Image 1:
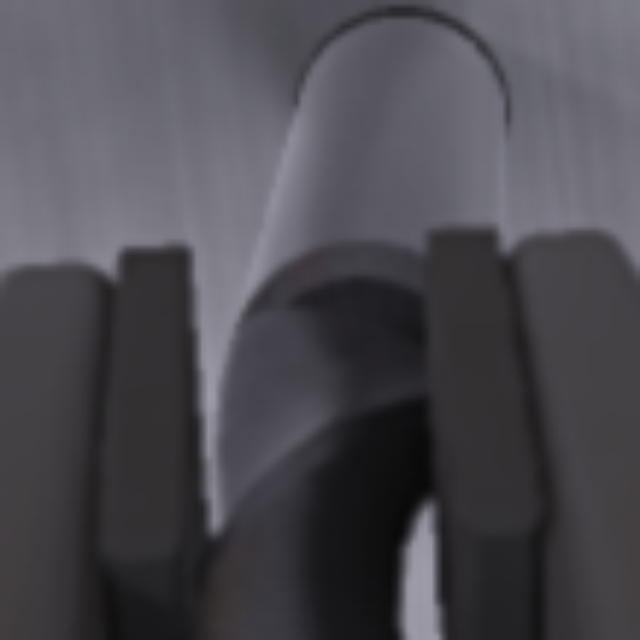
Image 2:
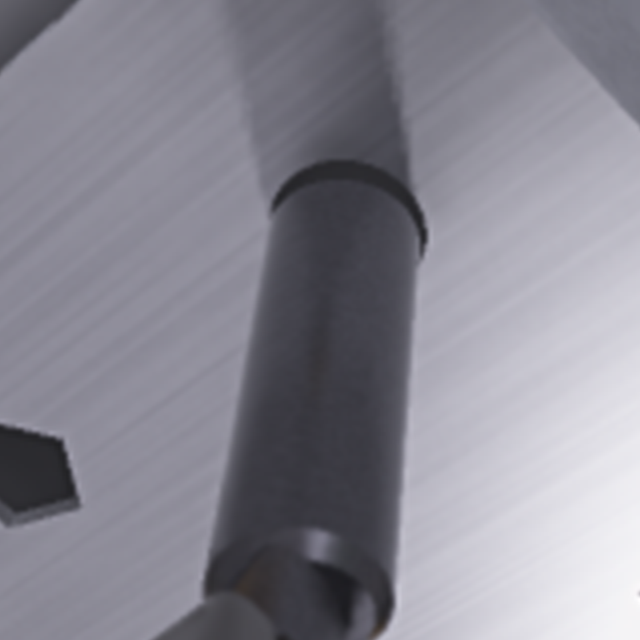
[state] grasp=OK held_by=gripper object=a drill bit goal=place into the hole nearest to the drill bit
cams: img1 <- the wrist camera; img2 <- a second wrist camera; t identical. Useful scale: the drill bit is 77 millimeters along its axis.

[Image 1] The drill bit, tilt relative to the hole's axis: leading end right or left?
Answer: Right
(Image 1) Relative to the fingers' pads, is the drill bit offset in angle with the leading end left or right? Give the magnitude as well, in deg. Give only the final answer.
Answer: 5° right
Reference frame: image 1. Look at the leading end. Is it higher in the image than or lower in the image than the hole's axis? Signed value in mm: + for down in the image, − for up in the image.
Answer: 0
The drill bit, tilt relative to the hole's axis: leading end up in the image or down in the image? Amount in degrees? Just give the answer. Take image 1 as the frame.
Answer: 2° up
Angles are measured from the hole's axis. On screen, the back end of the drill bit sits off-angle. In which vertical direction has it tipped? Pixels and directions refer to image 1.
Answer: Down
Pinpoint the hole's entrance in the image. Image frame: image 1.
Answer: (402, 112)
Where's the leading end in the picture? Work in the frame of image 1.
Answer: (403, 112)
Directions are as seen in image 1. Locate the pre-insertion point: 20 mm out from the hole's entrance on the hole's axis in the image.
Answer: (425, 231)
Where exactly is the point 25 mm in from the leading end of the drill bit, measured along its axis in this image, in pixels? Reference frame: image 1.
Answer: (376, 290)
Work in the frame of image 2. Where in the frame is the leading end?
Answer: (344, 235)
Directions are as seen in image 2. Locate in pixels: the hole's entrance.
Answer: (347, 229)
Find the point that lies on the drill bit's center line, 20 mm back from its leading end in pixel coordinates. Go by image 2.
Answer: (319, 430)
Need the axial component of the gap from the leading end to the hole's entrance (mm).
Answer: 1
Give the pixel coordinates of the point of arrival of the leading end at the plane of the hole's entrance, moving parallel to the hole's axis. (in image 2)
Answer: (345, 230)
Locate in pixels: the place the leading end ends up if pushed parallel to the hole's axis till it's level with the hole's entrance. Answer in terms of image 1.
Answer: (402, 109)
